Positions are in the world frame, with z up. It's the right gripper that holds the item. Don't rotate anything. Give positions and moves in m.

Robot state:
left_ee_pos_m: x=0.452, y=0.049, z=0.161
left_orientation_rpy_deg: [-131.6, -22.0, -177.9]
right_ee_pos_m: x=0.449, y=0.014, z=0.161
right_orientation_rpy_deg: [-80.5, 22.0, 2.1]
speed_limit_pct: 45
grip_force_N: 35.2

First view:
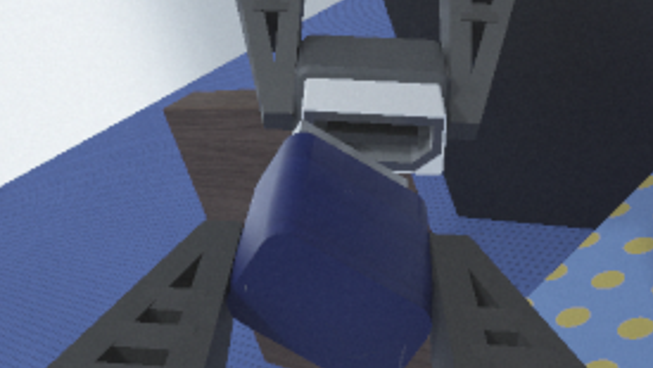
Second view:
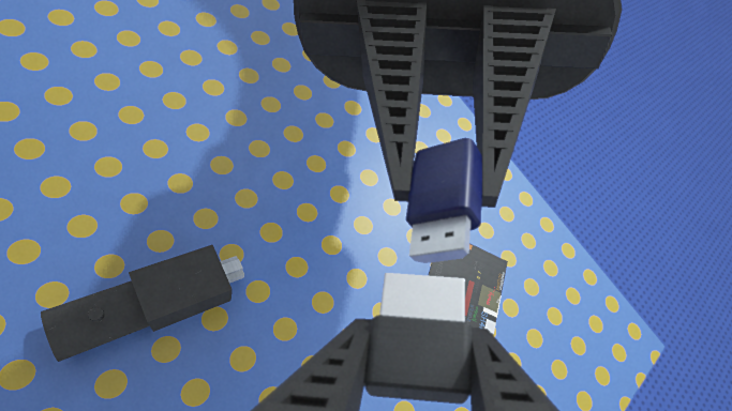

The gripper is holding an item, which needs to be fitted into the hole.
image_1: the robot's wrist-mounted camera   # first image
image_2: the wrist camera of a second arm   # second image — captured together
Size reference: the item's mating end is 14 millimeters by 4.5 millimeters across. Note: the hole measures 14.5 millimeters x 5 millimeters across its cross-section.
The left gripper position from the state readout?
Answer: x=0.452, y=0.049, z=0.161
